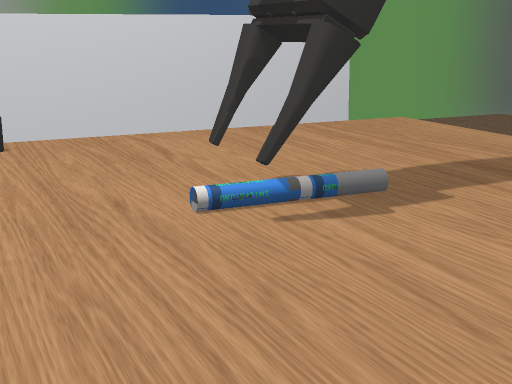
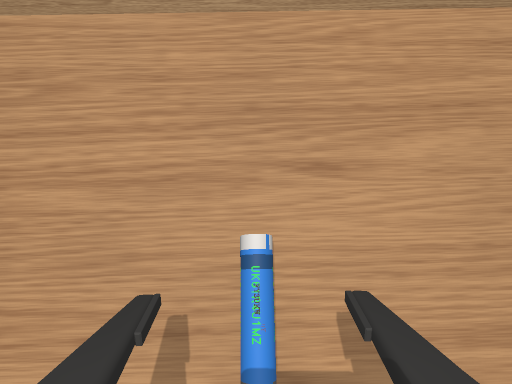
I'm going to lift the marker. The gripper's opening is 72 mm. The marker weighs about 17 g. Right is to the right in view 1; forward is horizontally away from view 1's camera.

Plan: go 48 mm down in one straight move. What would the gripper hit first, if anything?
The table
